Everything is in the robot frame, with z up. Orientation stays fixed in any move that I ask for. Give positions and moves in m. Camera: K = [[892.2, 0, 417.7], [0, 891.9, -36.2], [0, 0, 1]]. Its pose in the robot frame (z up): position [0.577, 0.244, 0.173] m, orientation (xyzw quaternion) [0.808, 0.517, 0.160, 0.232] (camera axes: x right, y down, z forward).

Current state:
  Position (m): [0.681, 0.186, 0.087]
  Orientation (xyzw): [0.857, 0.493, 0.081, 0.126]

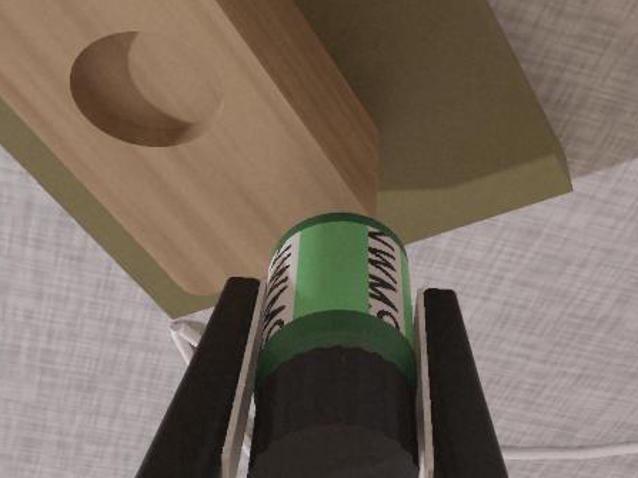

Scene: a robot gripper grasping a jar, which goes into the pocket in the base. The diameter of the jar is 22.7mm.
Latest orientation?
[0.857, 0.493, 0.081, 0.126]
